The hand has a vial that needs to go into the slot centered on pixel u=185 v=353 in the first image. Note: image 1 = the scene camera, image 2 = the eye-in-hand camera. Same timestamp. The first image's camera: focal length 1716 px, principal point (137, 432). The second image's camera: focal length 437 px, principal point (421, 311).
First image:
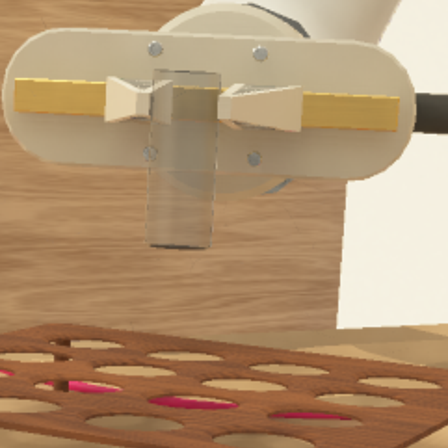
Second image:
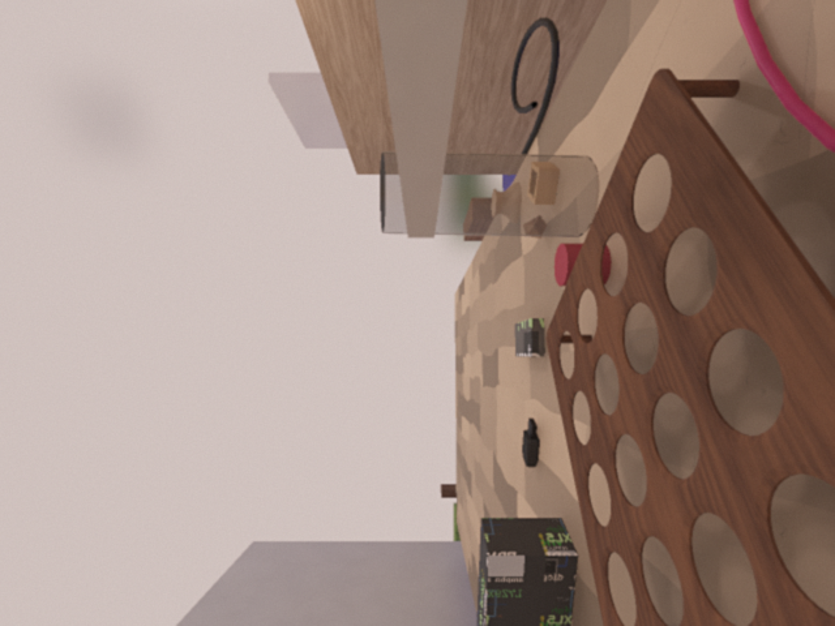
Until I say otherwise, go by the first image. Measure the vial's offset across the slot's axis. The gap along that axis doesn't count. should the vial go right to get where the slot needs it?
yes
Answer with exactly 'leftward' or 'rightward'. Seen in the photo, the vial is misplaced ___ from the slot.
leftward
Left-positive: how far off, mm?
4 mm
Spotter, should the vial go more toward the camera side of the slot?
Yes
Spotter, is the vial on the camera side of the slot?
No
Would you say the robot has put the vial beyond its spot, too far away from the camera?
Yes
